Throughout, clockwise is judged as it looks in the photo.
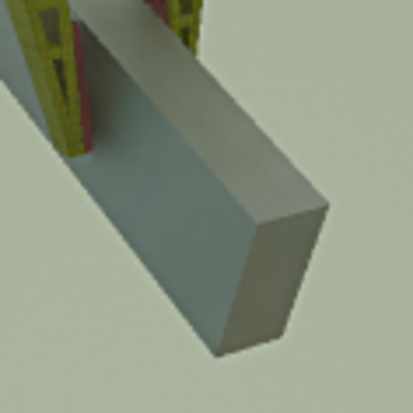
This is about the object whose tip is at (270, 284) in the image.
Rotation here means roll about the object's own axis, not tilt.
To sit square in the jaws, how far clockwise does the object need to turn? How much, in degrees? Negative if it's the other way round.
-4
